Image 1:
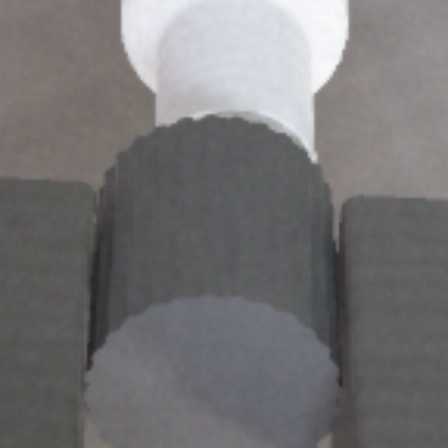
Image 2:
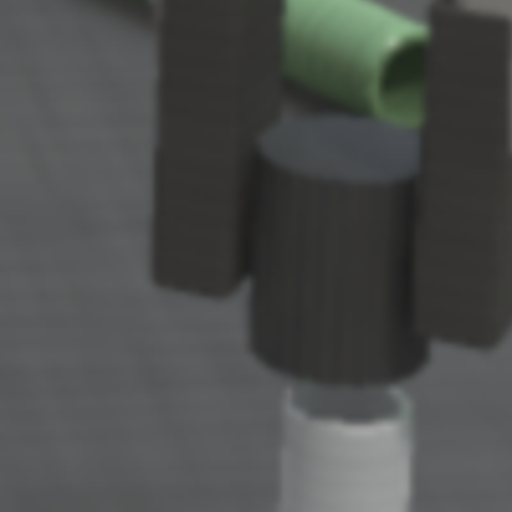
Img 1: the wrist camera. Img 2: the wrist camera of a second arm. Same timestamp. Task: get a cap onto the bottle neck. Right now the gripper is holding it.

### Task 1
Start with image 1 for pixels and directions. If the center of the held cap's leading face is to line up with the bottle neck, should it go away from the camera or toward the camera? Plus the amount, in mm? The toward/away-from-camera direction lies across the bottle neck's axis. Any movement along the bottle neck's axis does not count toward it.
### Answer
away, 0.3 mm
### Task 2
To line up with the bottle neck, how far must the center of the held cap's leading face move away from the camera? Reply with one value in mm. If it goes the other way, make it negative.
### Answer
0.3
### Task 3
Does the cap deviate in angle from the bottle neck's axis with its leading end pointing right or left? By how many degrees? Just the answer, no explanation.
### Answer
0 deg
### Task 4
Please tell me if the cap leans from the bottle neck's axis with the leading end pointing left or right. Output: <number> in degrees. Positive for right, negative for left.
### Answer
0
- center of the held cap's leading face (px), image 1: (215, 211)
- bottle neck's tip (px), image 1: (234, 174)
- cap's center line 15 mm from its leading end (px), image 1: (213, 351)
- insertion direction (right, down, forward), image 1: [-0.05, -0.61, 0.79]
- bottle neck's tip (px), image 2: (349, 402)
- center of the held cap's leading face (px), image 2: (338, 349)
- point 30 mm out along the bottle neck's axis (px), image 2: (365, 85)
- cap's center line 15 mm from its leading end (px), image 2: (346, 192)
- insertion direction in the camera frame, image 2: [0.00, 0.97, 0.25]
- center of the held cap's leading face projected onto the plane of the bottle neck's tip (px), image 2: (335, 398)
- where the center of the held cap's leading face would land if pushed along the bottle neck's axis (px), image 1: (215, 170)
